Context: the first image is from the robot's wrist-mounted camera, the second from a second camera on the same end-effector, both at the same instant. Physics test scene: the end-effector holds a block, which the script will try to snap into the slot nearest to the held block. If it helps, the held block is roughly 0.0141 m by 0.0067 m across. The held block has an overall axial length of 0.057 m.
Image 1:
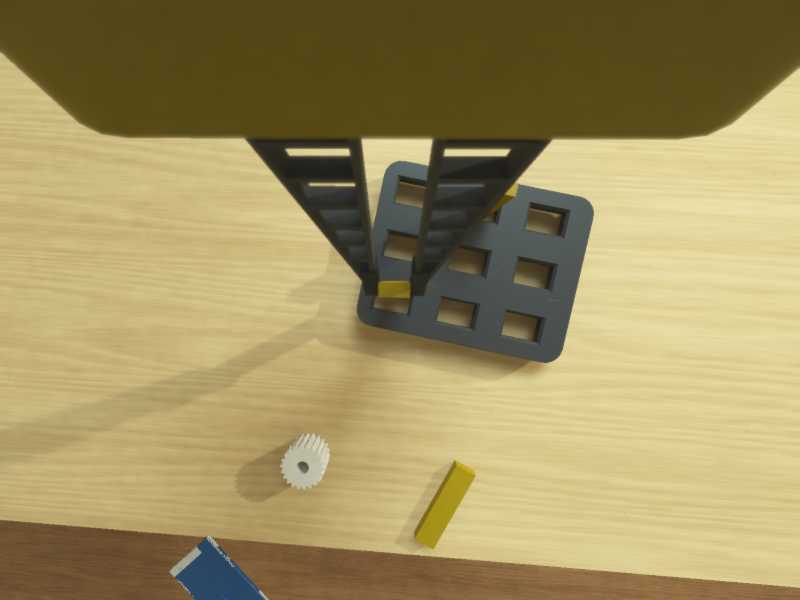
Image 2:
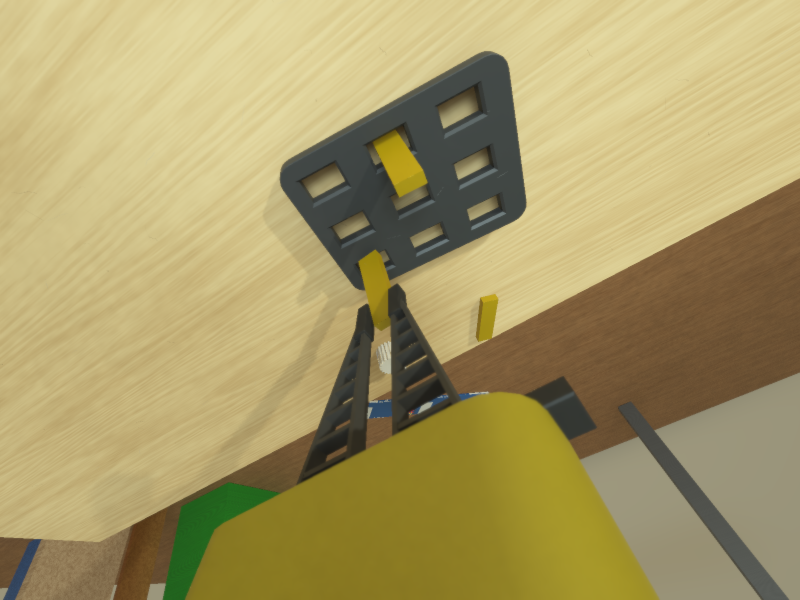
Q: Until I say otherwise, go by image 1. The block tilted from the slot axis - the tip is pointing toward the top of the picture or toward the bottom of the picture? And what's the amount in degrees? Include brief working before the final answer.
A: Tip at [395, 286]
50 mm back along its center line: [394, 289]
If it were straight, that would be at [395, 287]
The difference has a component of 2.5 px toward the bottom of the picture
At about 2.16 px/mm, that's 2.5 / 2.16 = 1.2 mm
Its tail end leans asin(1.2 / 50) = 1° that way, so its tip points toward the top of the picture
Final answer: up, 1°
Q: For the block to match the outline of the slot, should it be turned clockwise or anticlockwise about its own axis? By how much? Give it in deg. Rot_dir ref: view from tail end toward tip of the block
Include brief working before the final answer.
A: Across its tip, its midline runs from [384, 286] to [407, 286]
Matched to the slot, that would run from [384, 284] to [406, 288]
So it's rolled about 11° anticlockwise
Final answer: clockwise, 11°
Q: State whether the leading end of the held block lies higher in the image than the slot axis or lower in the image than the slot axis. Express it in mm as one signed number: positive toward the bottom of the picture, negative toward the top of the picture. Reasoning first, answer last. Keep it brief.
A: Tip at [395, 286], slot at [392, 300]
Gap along the axis ≈ 1.4 mm
Pushed straight in, it lands at [395, 286]
Its miss has a component of 13.7 px toward the top of the picture
Scale that way ≈ 1.62 px/mm
Offset = 13.7 / 1.62 = 8.5 mm
Final answer: -8.5
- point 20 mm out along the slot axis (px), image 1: [392, 301]
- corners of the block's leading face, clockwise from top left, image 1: [384, 280], [407, 281], [407, 292], [384, 291]
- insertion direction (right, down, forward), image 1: [0.03, -0.03, 1.00]
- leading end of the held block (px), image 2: [369, 258]
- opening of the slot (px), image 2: [374, 265]
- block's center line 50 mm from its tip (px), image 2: [385, 313]
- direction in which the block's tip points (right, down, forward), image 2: [-0.21, -0.70, 0.69]
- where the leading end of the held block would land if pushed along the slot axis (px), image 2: [369, 257]
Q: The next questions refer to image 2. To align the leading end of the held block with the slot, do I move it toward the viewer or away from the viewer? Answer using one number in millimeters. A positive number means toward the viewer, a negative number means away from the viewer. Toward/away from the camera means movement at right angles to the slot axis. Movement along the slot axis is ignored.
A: -8.5
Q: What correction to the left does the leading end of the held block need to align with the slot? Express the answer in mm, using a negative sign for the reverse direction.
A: -1.7
